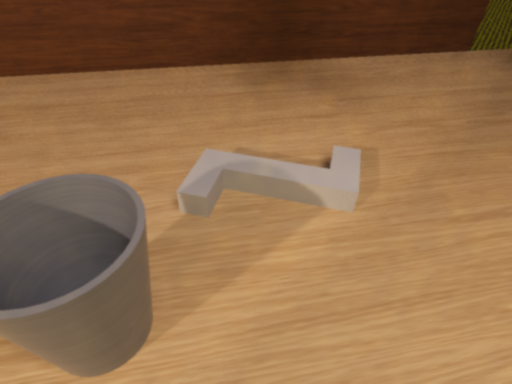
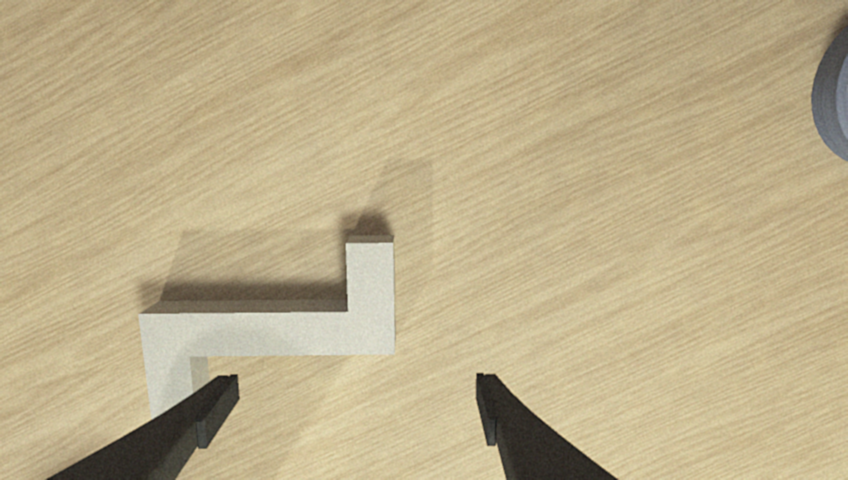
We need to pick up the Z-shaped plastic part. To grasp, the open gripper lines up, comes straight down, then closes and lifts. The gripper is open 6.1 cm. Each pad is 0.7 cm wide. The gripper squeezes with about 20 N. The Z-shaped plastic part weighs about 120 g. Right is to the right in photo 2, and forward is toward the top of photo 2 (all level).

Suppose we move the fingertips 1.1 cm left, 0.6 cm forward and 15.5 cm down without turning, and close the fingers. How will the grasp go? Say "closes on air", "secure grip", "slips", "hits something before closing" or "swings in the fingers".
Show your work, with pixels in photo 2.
Open fingertips: [314, 241] and [422, 241]
Their height above the table: 1.4 cm
Way in: clear.
The fingers overlap it by 0.9 cm from their tips.
Width at the pads: 2.5 cm
Once gripped, the pads press on it head-on.
Weight: about 120 g
Center of mass: [273, 326], 7.8 cm horizontally from the middle of where it's gripped
The pads can hold that.
Answer: secure grip
